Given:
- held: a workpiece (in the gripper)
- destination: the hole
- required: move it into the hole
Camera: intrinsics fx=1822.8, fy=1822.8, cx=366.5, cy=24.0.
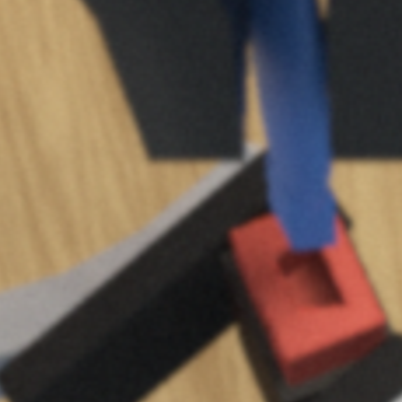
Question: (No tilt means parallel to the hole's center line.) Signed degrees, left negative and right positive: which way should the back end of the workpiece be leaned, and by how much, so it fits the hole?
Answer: -2°

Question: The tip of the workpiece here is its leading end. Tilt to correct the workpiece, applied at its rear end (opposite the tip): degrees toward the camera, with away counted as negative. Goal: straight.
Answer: 5°

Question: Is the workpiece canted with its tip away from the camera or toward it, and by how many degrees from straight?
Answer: Tip toward the camera, 5°
